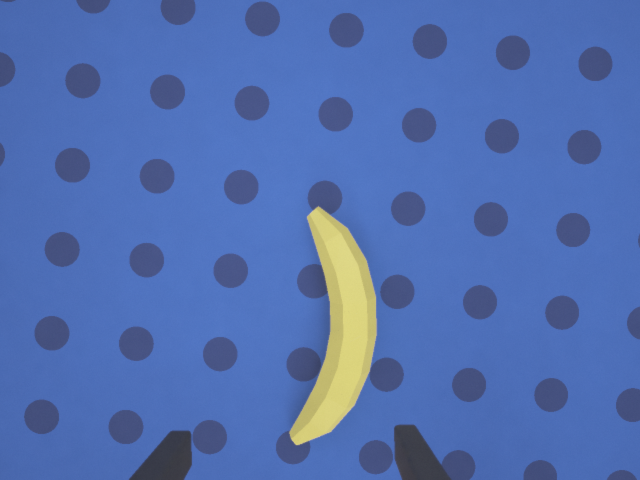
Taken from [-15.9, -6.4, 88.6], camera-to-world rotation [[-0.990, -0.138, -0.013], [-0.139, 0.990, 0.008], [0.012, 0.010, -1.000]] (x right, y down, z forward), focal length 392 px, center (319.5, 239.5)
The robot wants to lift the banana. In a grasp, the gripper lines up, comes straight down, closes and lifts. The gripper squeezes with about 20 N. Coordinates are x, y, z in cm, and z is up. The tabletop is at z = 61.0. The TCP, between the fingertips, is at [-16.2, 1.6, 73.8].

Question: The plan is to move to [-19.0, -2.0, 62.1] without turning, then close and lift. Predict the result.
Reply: It's held firmly, and lifts cleanly.

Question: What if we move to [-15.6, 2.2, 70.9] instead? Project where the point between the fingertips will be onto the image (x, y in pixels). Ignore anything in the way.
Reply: [282, 423]
